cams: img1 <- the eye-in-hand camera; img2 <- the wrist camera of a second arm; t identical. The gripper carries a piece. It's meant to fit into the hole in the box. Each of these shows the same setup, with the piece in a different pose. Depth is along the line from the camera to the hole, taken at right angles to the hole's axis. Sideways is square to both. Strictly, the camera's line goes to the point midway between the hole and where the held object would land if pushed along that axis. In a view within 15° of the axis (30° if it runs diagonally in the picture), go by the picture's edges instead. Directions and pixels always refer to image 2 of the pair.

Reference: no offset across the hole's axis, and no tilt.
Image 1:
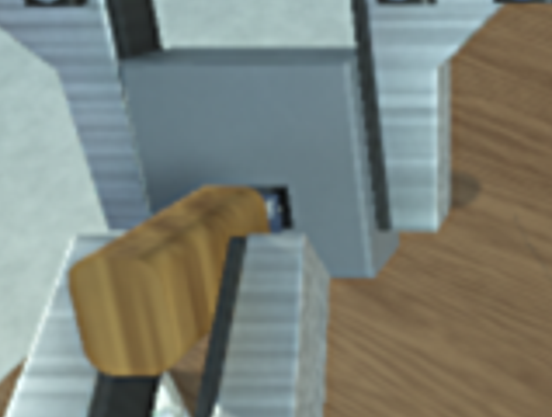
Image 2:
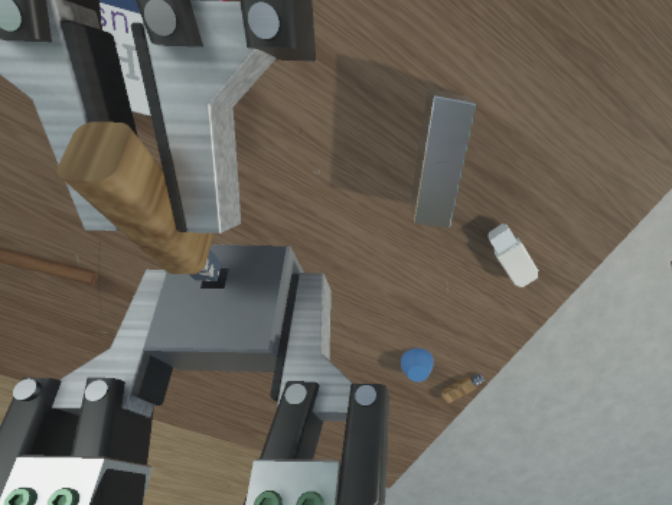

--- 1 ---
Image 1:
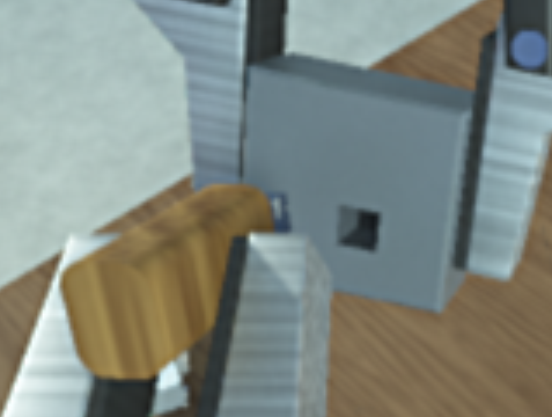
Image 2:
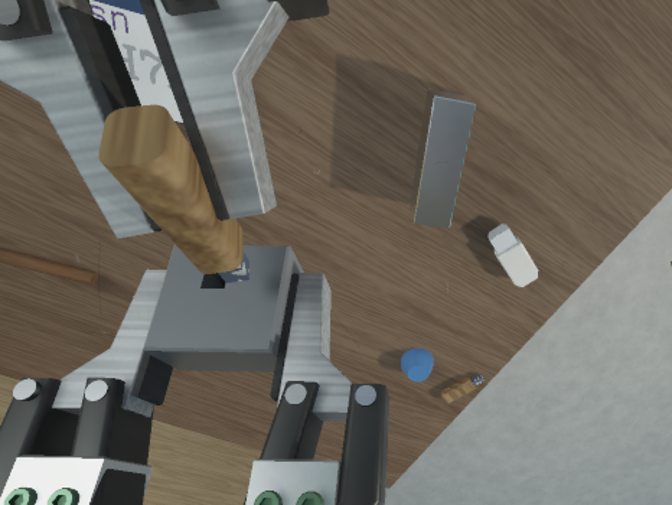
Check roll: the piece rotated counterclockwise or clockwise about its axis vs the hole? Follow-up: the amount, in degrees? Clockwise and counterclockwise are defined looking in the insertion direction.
Counterclockwise, 11.5 degrees
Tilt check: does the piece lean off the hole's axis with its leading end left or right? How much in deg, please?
Left, 1.4 degrees
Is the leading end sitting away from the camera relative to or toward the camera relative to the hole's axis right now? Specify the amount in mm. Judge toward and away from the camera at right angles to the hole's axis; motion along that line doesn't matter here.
Toward, 8.2 mm
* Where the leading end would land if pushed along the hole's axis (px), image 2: x=251, y=288

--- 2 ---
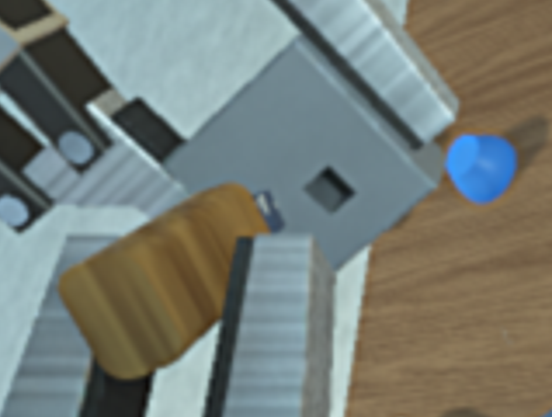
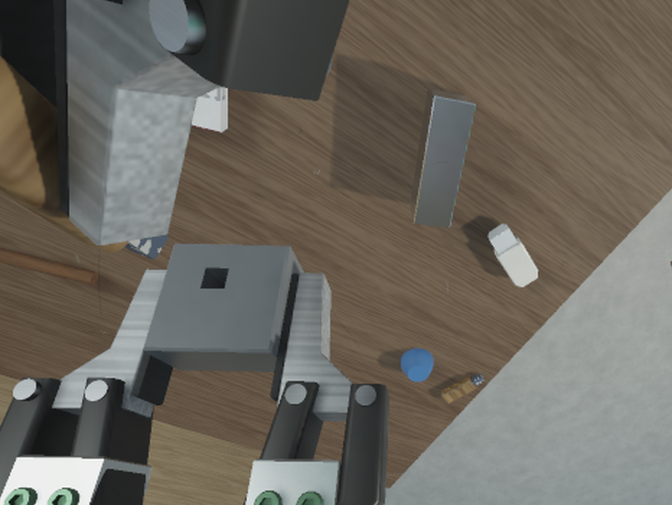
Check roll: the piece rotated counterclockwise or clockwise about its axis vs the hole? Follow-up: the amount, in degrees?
Clockwise, 20.0 degrees
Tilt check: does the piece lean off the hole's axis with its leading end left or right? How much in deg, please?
Right, 4.2 degrees
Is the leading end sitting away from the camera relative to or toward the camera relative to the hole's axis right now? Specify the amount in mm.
Toward, 3.5 mm
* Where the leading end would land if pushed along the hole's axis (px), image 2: x=208, y=298

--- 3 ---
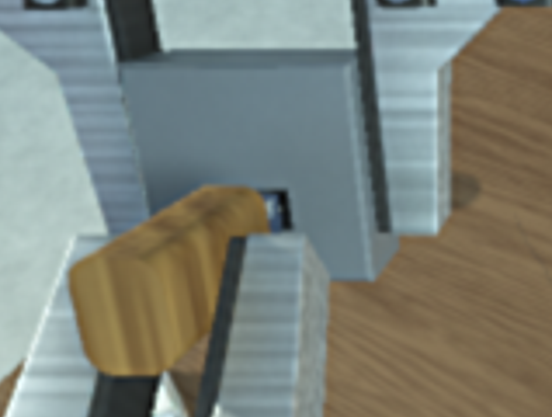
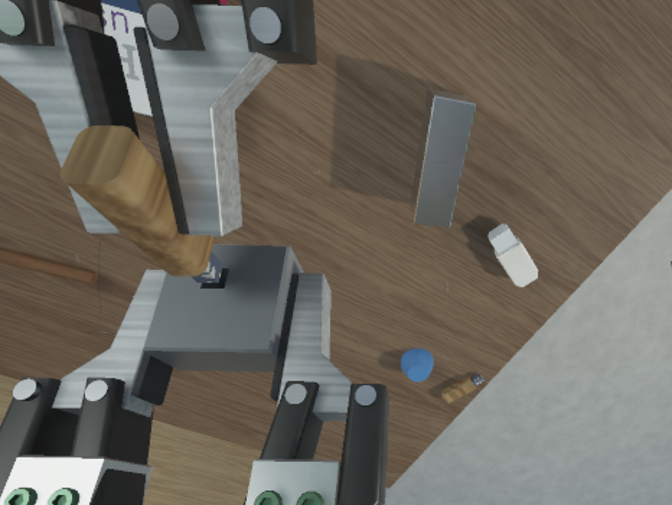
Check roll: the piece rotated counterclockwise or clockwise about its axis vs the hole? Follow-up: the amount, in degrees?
0.0 degrees
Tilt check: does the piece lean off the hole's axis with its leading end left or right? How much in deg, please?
0.0 degrees
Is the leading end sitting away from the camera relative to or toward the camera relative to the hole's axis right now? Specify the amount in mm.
Toward, 0.2 mm
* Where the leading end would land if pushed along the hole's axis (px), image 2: x=215, y=278

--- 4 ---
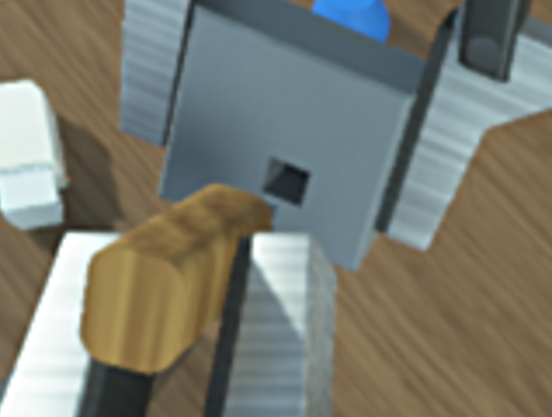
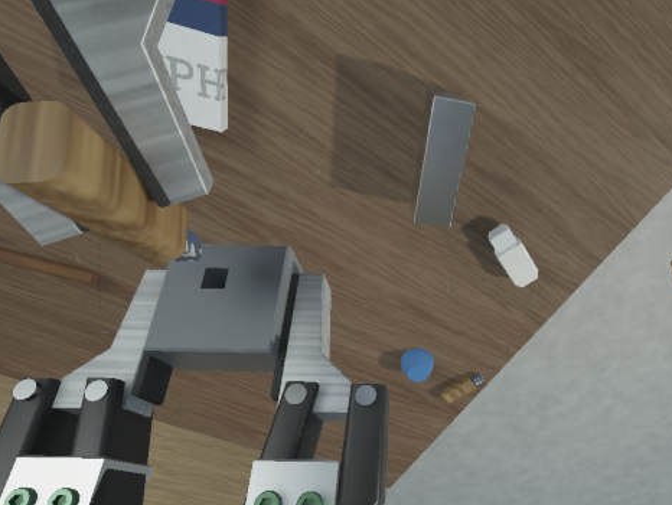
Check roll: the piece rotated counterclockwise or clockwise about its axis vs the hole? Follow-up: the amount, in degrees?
Counterclockwise, 5.8 degrees
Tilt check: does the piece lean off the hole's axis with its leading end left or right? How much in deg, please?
Right, 7.7 degrees
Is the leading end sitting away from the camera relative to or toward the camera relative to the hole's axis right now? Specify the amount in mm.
Away, 0.1 mm
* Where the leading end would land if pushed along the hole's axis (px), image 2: x=215, y=277
